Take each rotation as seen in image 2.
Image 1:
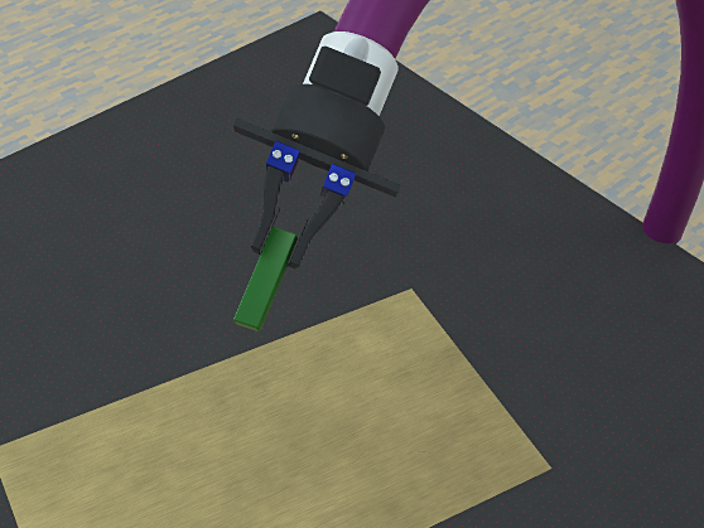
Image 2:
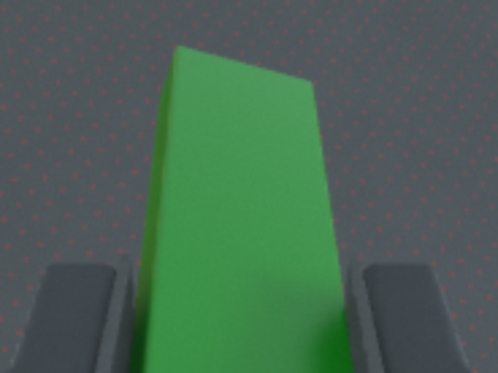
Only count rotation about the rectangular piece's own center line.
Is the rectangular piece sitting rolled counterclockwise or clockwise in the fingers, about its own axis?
Clockwise
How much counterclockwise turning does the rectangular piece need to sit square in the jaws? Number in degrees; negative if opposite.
16.8
